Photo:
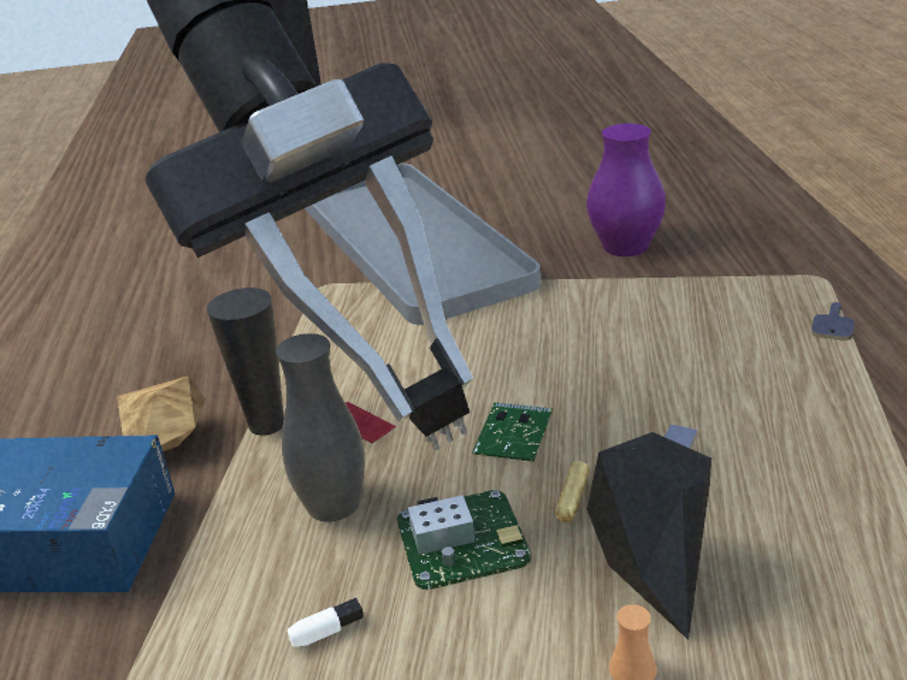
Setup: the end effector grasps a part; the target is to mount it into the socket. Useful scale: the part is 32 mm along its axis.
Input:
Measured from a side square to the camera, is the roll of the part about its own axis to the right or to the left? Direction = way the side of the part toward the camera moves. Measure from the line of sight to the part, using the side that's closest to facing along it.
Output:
right

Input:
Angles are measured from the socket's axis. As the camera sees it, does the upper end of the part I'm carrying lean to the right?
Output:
No

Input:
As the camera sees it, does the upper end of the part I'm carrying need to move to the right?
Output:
Yes

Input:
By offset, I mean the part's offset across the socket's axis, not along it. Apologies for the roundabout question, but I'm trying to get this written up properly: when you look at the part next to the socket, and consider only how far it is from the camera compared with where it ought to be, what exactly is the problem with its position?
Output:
It's too far from the camera

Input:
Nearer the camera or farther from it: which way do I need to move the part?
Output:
Nearer the camera.

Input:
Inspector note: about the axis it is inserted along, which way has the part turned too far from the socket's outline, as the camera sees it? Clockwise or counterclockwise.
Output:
counterclockwise

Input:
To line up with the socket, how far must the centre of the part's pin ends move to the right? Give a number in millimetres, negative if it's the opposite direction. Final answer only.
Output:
-7.8

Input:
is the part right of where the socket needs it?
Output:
yes

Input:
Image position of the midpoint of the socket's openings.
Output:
(440, 514)

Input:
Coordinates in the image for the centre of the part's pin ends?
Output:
(446, 436)

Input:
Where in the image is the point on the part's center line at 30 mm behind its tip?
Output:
(431, 389)

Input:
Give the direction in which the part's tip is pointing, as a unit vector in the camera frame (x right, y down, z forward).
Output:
[0.24, 0.80, 0.56]

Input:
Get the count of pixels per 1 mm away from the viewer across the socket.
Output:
1.3

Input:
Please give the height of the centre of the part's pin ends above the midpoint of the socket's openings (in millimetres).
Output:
39.8 mm

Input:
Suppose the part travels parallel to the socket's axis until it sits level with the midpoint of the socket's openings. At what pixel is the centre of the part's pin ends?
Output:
(453, 497)

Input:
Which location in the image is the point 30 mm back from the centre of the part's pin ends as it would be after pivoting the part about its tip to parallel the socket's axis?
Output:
(441, 386)

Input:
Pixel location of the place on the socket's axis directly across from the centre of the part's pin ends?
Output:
(432, 452)
